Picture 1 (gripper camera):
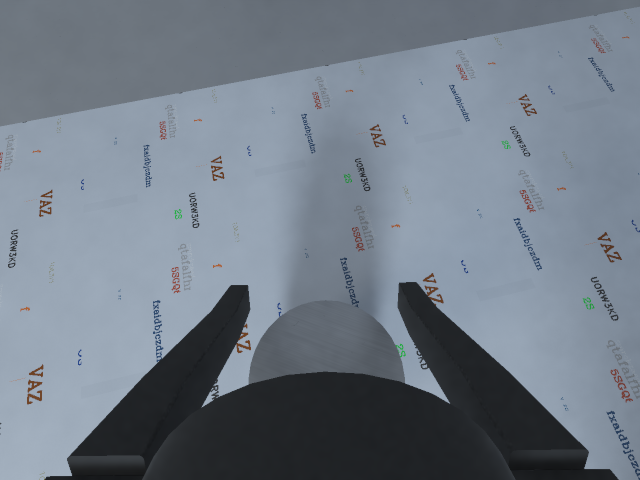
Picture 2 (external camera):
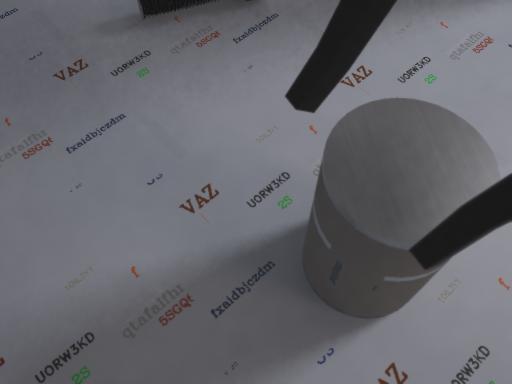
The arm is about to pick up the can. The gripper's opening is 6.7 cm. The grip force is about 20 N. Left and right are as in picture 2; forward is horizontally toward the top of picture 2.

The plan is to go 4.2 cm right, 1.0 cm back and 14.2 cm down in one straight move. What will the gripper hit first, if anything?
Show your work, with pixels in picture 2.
Path of the gripper's tip: (356, 173) to (384, 308)
Height above the table: 13.2 cm to -1.0 cm
After 2.2 cm, a finger hits the can at (328, 139).
Answer: The can
